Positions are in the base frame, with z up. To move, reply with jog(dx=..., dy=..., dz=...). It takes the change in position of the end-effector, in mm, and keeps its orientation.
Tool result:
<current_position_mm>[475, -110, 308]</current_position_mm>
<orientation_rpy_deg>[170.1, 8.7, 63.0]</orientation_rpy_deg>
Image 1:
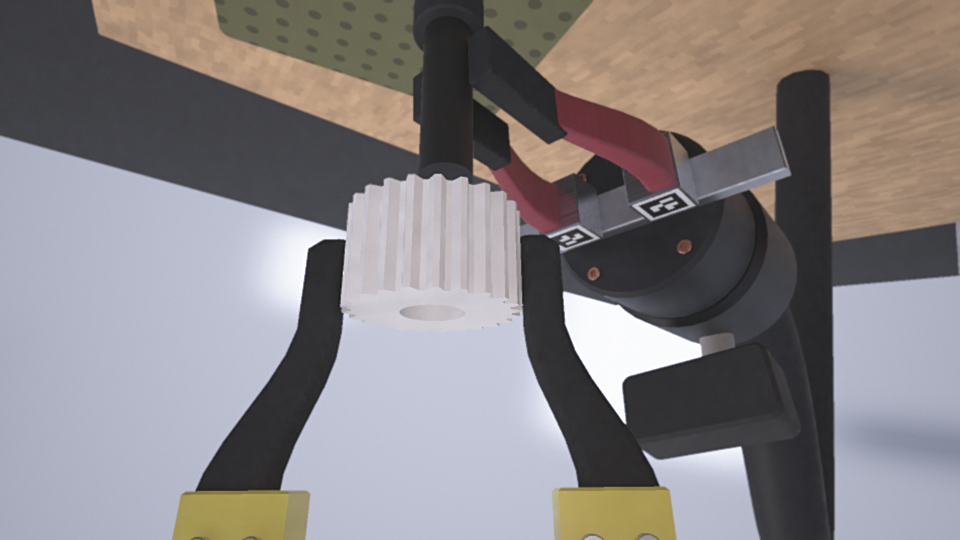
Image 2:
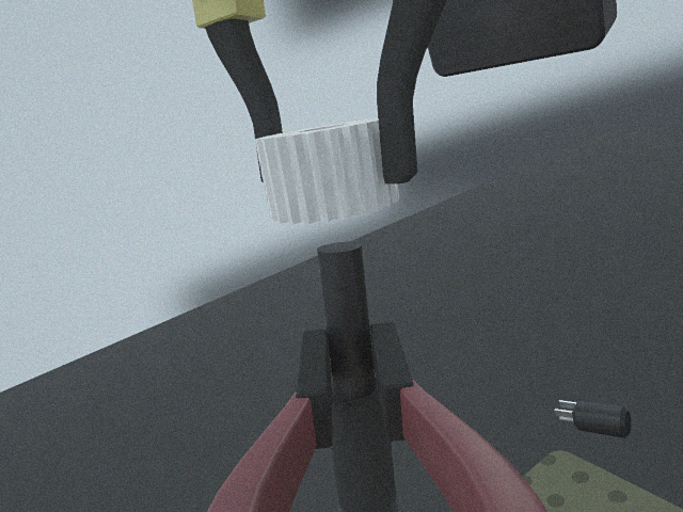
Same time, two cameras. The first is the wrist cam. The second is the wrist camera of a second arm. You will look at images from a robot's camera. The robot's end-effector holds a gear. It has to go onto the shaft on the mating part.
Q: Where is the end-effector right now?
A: [475, -110, 308]
